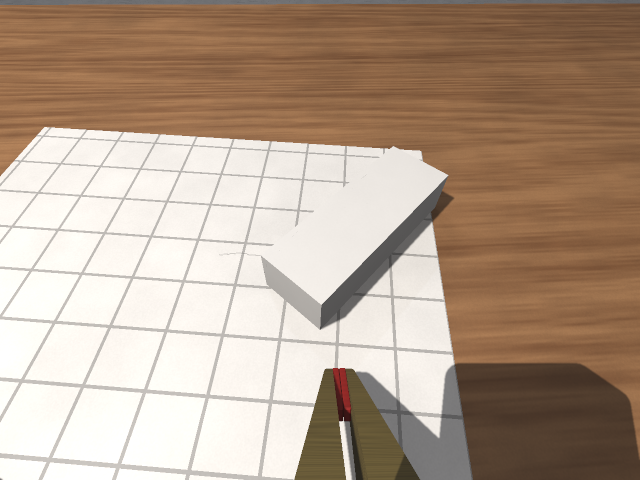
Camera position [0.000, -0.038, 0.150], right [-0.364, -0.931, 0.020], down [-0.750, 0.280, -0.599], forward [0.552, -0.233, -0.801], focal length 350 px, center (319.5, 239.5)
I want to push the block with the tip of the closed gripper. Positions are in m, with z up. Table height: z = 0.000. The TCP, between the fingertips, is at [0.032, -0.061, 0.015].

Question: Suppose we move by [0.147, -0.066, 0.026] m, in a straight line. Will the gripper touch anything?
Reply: Yes.

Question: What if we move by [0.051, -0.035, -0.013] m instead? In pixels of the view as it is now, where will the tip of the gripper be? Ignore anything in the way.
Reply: [360, 258]

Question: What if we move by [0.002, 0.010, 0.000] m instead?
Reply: [312, 377]

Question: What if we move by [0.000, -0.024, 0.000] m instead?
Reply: [394, 350]

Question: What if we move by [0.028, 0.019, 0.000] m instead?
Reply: [268, 325]
